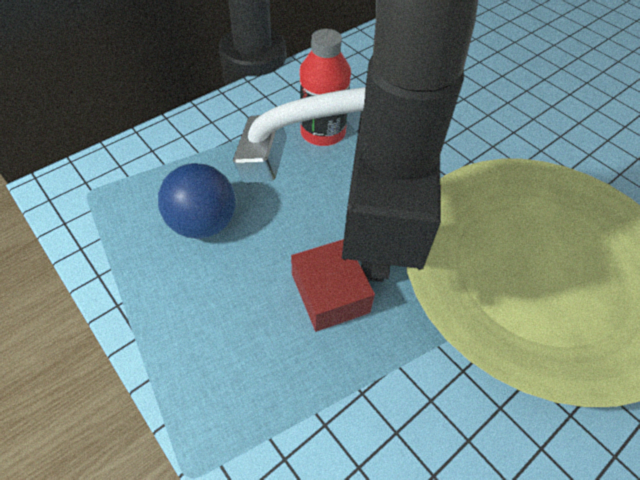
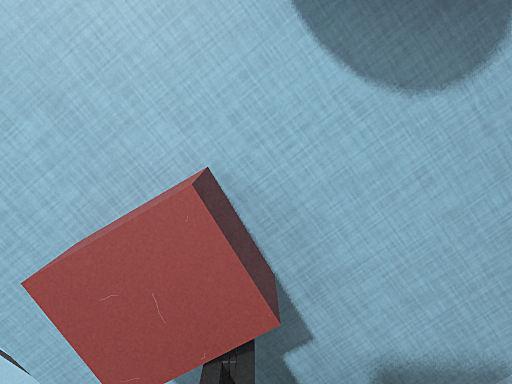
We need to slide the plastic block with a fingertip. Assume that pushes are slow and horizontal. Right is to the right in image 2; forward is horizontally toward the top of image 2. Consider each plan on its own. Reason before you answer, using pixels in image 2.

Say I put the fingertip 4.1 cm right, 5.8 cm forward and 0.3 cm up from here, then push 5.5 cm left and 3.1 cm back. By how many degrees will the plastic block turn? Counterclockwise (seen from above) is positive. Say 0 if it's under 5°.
Center of mass: (166, 278)
Path: (339, 217) to (197, 293)
Looking along the push, its line passes 1.4 cm left of the center of mass.
Pushing on the left turns it clockwise.
Answer: -33

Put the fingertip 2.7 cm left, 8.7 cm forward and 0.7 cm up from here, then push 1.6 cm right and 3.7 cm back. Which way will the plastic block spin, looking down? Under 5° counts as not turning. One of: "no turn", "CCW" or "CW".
Center of mass: (166, 278)
Path: (150, 139) to (202, 241)
Looking along the push, its line passes 1.8 cm left of the center of mass.
Pushing on the left turns it clockwise.
Answer: CW
